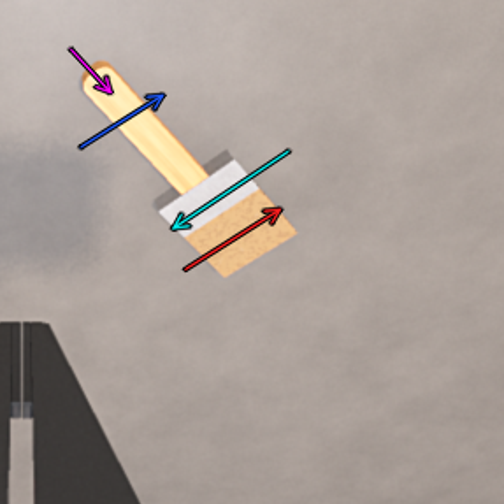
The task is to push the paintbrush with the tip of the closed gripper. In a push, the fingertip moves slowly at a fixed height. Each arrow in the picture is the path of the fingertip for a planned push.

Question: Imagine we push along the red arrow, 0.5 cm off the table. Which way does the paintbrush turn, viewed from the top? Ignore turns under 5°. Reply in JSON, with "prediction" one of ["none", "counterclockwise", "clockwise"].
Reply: {"prediction": "counterclockwise"}

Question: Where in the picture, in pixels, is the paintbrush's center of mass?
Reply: (197, 186)

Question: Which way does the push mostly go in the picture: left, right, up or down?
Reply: right
